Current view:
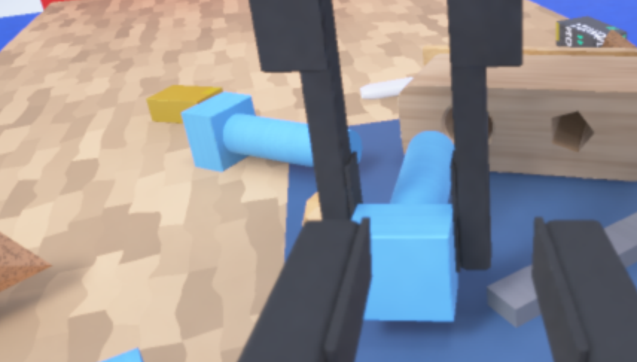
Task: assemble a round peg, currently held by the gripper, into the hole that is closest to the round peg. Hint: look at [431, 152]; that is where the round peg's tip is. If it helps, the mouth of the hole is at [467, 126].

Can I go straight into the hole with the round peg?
No. Tilt the round peg's tail end 12 degrees left, pivoting on its tip. Move the round peg 8.2 mm right. Then guide it straight in.
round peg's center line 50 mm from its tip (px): [417, 209]
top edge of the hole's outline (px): [468, 103]
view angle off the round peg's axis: 26 degrees
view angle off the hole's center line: 28 degrees
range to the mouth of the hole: 32.1 cm
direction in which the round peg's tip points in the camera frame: [0.09, -0.42, 0.90]
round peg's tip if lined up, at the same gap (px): [449, 155]
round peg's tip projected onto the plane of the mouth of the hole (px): [451, 124]
